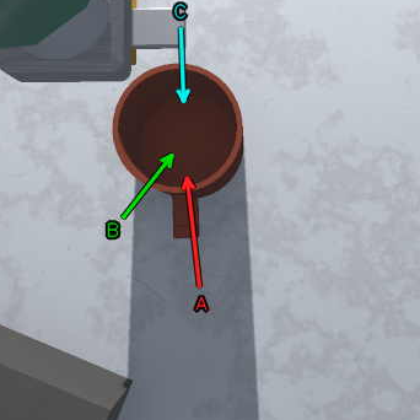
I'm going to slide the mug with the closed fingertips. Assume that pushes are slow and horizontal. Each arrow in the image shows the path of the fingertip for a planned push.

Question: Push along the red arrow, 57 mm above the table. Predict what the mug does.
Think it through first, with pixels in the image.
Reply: The push goes from [199, 286] to [187, 178].
In the image, it goes mostly up.
The center of mass is at [185, 147].
The push's line passes through the center of mass.
Pushing up, through the center of mass, slides it with almost no turn.
Answer: It slides along with almost no turn.
